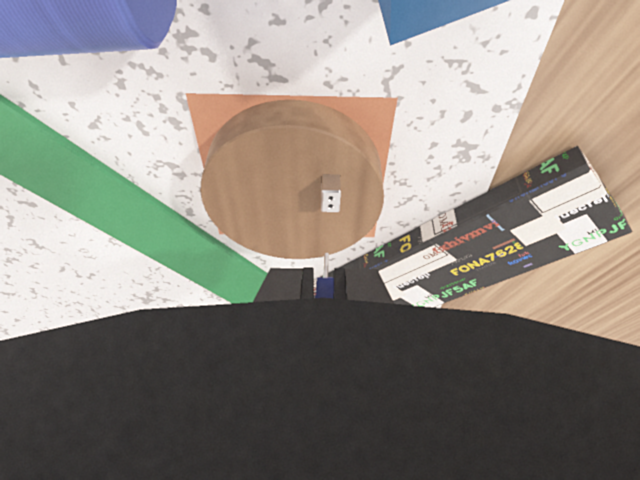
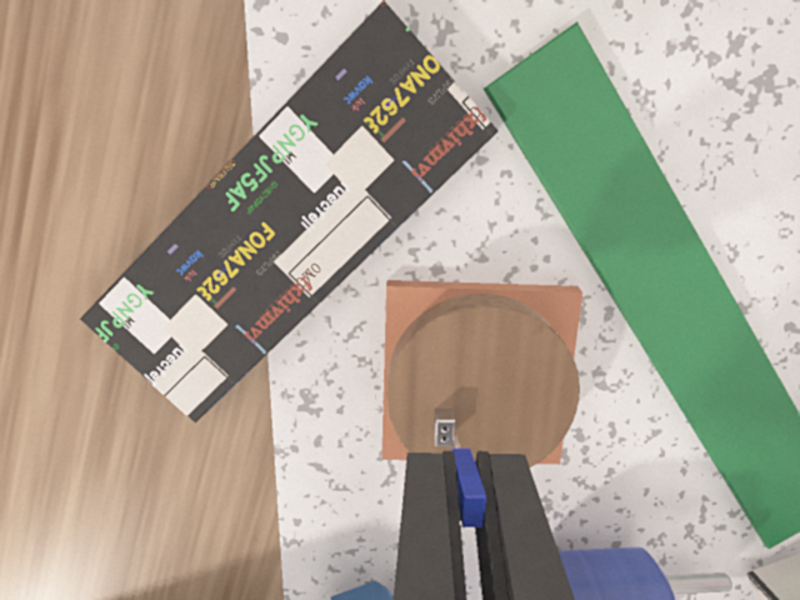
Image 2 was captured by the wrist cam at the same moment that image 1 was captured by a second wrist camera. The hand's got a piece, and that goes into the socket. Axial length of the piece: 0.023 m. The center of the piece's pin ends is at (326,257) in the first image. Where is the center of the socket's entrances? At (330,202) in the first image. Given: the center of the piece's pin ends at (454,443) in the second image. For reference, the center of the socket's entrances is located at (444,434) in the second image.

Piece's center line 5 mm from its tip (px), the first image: (325,276)
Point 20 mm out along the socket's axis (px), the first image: (330,272)
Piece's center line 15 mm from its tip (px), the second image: (466,485)
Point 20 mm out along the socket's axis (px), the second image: (453,487)
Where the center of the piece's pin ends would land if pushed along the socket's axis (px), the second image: (449,414)
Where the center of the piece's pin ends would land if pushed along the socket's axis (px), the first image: (326,217)

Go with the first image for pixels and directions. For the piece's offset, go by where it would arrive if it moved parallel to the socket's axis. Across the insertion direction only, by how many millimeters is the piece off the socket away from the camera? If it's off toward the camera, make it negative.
+4.9 mm

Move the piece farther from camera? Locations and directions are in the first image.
No

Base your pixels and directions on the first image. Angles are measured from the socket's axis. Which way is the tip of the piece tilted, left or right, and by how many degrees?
Right, 2 degrees

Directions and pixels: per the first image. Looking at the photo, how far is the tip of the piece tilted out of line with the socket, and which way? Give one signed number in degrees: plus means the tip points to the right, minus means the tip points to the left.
2°

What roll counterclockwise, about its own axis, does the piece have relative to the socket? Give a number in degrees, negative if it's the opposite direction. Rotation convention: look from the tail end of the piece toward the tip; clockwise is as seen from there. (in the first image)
1
